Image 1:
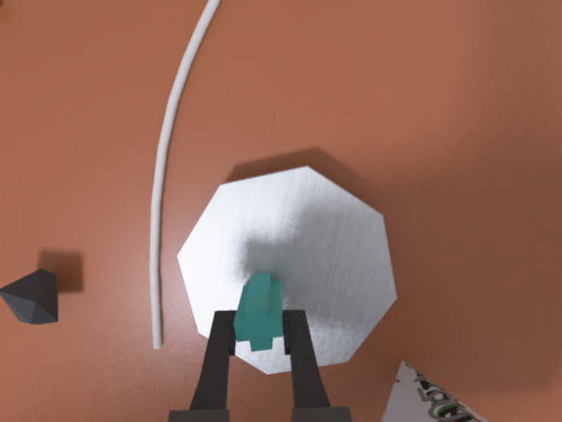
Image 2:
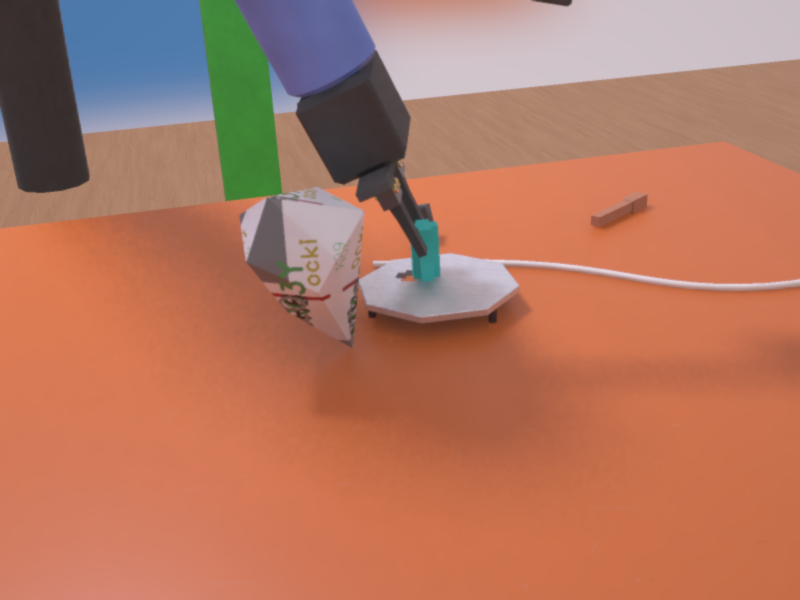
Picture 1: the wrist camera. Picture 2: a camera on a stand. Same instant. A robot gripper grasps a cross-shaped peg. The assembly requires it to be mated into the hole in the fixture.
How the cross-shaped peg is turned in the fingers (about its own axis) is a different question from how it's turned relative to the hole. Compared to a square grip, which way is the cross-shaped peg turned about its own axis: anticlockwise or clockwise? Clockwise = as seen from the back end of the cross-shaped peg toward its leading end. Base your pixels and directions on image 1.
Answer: Anticlockwise
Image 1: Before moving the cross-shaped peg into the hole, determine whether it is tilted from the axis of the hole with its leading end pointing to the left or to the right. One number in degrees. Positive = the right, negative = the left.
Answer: -3
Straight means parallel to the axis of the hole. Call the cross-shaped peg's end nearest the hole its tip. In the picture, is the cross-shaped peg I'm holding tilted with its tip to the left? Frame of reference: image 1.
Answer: Yes
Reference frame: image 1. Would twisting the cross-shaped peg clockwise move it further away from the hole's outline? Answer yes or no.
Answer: No
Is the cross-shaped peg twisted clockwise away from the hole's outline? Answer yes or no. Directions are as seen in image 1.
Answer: No
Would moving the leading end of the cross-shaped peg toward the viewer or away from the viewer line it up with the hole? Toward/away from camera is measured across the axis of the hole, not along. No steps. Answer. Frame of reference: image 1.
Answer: Away
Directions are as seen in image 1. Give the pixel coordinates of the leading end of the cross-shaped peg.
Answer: (263,291)
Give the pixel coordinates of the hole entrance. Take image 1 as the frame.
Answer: (259,310)
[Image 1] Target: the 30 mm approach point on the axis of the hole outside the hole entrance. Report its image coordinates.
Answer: (249,347)
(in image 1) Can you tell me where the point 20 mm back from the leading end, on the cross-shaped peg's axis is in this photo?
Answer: (260,312)
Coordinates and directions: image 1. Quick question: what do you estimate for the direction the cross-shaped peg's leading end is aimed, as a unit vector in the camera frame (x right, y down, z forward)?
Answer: [0.01, -0.21, 0.98]
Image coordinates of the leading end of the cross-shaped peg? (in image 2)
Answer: (426,275)
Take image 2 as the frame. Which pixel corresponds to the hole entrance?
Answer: (411,275)
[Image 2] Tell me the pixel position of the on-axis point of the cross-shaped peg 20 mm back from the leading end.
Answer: (424,245)
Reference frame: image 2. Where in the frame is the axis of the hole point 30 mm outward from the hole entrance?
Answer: (408,229)
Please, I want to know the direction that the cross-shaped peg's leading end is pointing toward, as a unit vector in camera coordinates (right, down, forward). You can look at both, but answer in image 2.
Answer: [0.07, 0.89, 0.45]
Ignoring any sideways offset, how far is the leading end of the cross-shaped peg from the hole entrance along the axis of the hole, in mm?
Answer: 0.7 mm
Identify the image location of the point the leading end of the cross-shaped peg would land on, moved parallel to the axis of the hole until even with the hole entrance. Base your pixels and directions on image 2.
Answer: (426,276)
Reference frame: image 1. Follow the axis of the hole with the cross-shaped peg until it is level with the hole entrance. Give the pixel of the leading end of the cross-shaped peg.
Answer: (263,290)
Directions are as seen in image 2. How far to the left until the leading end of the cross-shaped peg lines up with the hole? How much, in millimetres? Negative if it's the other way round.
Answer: 9.3
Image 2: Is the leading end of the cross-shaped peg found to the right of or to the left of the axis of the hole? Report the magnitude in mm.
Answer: 9.3 mm right
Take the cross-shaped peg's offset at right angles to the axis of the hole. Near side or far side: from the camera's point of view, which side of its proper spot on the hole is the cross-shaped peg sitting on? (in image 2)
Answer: Near side
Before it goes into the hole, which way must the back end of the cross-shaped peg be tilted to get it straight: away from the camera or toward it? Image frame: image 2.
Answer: The back end must be tilted 3° away from the camera.
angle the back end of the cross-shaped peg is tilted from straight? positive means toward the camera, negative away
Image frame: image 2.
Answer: +3°
